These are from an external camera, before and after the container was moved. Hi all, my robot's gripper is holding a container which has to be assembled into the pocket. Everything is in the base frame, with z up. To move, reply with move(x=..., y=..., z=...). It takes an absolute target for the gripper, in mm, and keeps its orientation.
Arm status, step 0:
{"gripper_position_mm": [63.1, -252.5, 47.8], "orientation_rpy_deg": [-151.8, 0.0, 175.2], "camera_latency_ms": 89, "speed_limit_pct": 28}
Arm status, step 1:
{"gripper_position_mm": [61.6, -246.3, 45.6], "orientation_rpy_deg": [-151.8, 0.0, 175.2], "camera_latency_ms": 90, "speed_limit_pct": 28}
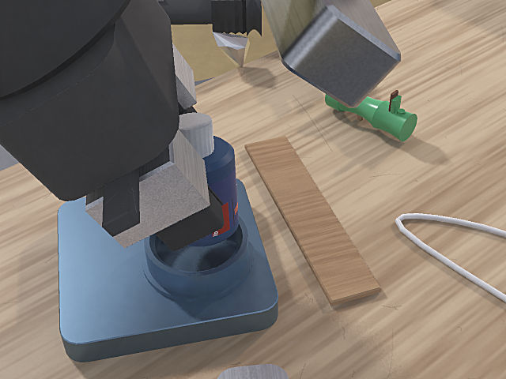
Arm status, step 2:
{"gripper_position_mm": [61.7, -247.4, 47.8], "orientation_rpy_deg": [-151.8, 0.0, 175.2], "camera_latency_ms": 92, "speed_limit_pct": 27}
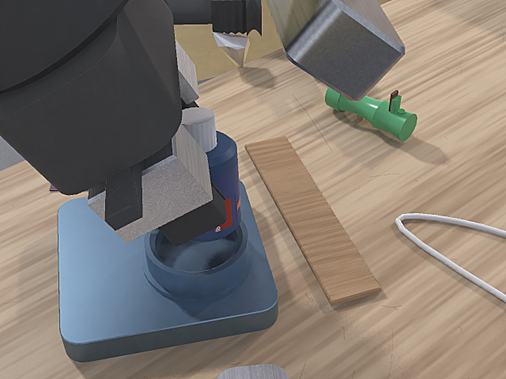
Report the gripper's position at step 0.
[63.1, -252.5, 47.8]
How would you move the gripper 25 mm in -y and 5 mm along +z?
move(x=61.7, y=-272.4, z=52.8)
